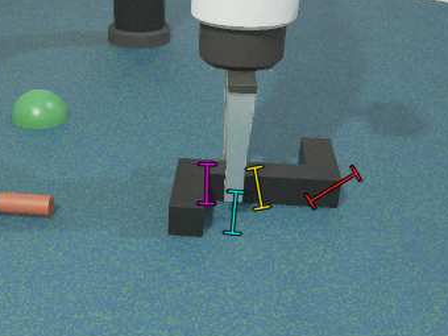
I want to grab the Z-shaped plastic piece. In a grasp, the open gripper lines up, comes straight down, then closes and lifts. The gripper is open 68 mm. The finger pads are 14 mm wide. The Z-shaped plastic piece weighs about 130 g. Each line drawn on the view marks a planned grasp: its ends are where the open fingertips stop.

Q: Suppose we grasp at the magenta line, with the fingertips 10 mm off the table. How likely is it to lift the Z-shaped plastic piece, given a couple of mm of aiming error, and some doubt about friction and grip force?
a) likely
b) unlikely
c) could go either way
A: b
